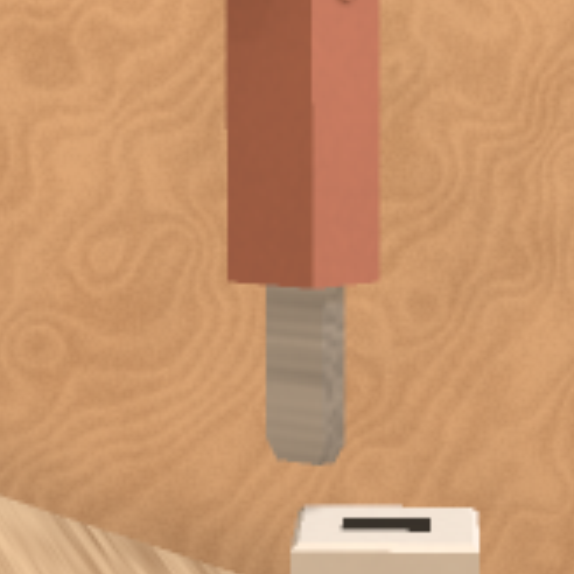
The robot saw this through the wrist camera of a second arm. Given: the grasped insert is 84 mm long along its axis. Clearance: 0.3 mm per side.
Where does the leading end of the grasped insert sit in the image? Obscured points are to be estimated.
[305, 461]
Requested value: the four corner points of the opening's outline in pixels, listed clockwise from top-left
[343, 517], [431, 518], [431, 531], [341, 530]
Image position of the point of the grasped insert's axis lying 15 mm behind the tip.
[303, 208]
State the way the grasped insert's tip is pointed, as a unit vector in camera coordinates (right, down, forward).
[0.00, 0.99, 0.11]
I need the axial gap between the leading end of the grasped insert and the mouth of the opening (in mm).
3
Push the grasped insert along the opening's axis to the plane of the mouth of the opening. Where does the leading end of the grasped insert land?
[305, 510]
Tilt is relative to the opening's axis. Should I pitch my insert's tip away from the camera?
Yes.
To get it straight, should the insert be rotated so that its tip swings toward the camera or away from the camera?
Away from the camera
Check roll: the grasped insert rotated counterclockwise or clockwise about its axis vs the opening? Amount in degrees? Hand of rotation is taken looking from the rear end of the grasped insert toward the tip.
40.1 degrees clockwise
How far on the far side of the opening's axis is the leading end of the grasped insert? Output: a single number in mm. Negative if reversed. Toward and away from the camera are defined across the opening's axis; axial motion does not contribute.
3
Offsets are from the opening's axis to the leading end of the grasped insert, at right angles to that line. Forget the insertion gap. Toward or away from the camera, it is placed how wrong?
Too far away from the camera
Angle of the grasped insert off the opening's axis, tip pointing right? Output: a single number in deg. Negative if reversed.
0.7
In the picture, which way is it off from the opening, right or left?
left
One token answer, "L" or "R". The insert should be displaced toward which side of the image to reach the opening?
R
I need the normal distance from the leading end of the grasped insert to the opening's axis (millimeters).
6
